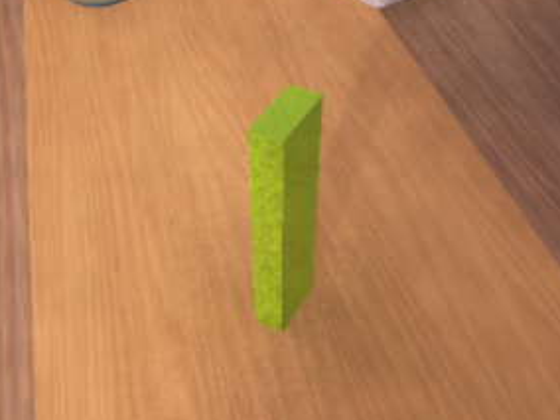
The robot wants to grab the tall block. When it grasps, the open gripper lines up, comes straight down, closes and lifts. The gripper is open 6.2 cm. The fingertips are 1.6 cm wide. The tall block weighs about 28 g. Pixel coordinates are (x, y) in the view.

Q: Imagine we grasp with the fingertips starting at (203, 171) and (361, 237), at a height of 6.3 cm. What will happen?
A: It's held firmly, and lifts cleanly.
